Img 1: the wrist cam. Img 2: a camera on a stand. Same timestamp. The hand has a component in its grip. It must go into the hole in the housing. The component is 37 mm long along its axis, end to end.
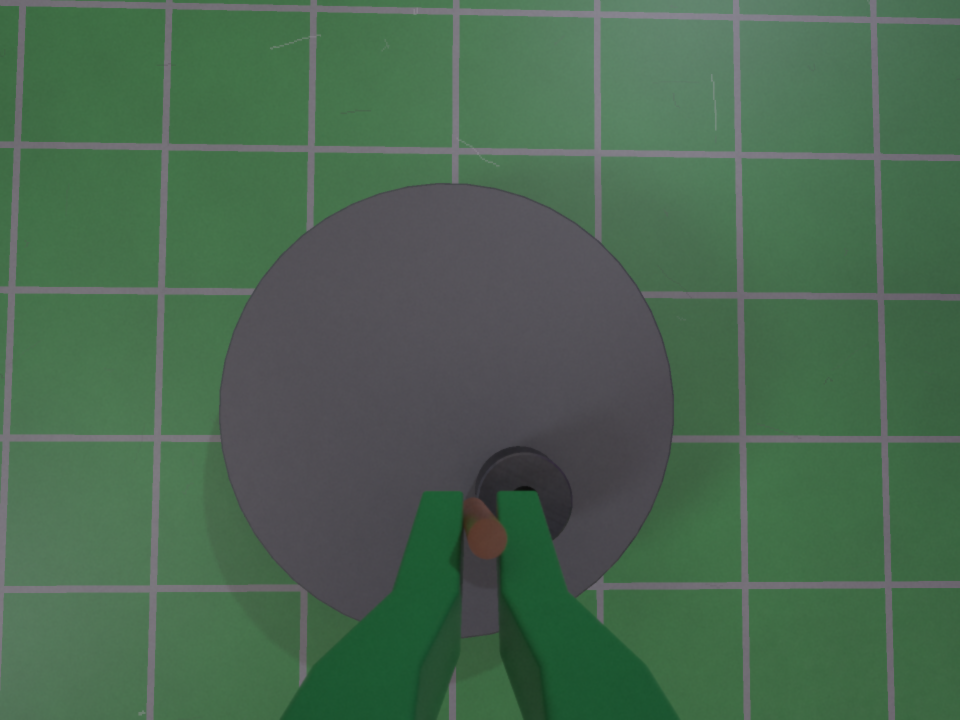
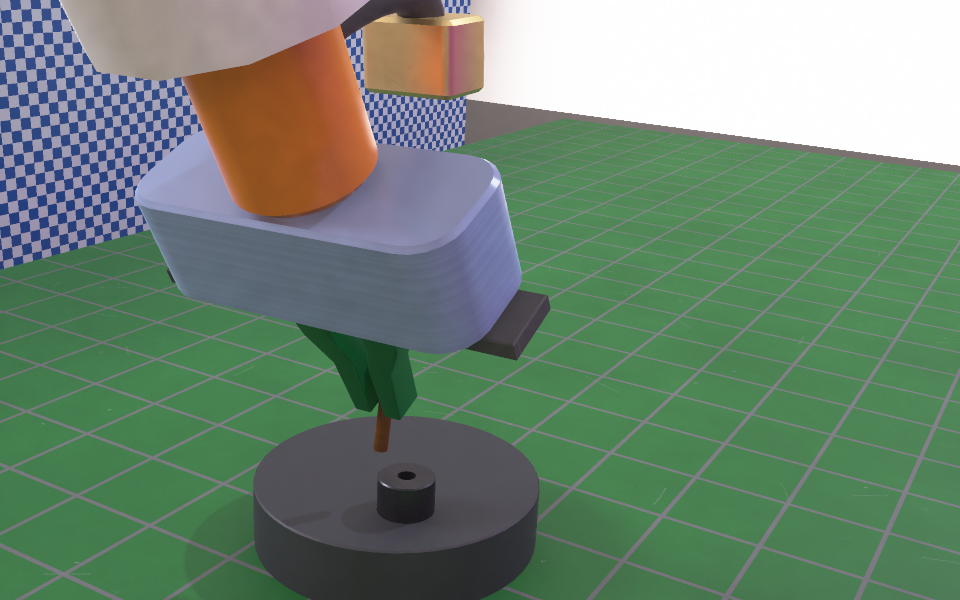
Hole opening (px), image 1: (524, 501)
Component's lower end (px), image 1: (473, 510)
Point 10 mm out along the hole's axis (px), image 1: (530, 512)
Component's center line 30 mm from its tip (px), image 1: (483, 531)
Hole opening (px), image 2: (406, 475)
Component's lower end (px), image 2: (380, 449)
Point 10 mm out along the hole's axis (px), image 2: (407, 447)
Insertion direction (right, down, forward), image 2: [-0.05, 0.95, 0.32]
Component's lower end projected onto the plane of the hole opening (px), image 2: (380, 467)
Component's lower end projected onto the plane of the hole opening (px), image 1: (472, 503)
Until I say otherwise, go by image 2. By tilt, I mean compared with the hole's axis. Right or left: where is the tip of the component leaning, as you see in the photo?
left
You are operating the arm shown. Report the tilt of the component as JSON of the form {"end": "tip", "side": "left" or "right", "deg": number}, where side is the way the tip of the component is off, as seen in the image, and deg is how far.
{"end": "tip", "side": "left", "deg": 5.2}
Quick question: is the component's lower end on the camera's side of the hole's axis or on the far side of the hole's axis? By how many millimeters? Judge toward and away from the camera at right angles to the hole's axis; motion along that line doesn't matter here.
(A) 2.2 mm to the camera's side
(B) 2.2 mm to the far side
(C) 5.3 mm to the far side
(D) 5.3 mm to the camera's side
C
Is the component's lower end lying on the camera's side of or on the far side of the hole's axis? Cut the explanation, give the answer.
Far side
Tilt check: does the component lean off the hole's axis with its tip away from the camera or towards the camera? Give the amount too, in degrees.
Towards, 4.5°
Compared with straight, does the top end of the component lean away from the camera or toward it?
away
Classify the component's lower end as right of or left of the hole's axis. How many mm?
Left, 8.7 mm
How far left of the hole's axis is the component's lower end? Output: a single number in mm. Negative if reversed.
+8.7
